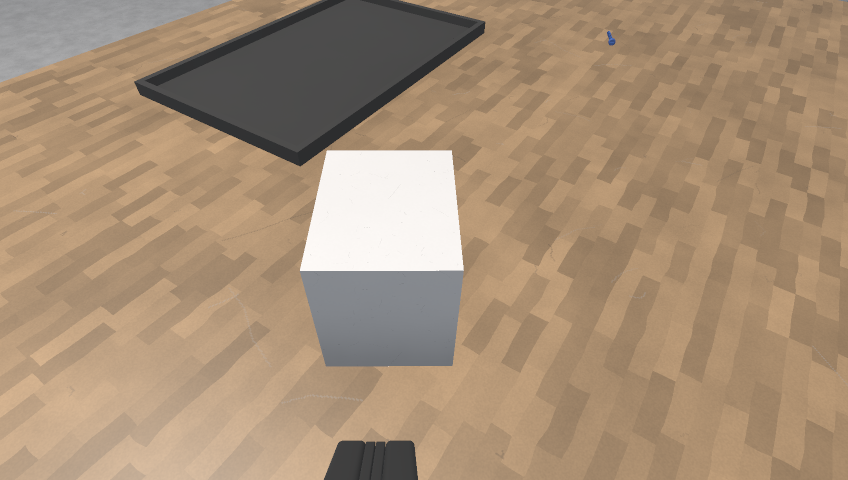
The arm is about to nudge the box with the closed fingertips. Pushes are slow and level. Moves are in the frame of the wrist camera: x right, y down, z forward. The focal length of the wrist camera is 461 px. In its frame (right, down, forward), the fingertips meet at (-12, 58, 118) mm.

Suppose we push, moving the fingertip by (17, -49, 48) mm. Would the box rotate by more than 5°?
Yes.

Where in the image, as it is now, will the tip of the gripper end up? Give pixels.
(436, 263)

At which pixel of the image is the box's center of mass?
(389, 257)
